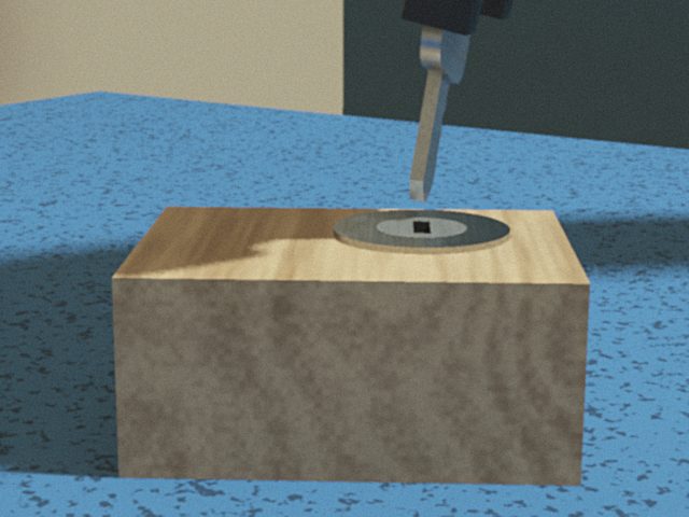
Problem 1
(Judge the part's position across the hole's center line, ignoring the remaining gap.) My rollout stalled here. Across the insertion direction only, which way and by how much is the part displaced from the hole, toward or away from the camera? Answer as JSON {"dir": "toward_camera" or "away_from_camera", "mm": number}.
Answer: {"dir": "away_from_camera", "mm": 8}

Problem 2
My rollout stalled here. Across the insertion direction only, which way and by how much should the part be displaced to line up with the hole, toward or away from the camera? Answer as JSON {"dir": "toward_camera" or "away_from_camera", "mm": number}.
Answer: {"dir": "toward_camera", "mm": 8}

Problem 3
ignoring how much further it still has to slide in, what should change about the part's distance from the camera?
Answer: make it closer

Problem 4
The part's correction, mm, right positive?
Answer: 1 mm

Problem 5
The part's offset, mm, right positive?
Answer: -1 mm

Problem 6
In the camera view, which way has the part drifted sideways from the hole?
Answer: To the left

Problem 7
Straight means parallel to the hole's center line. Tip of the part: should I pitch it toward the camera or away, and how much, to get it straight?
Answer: Away, 15°

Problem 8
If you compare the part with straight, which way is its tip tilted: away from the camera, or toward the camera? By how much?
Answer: Toward the camera, 15 degrees

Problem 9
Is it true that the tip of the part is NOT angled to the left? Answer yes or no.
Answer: no

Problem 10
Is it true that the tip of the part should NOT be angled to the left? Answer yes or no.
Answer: yes

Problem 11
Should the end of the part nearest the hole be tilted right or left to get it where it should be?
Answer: right
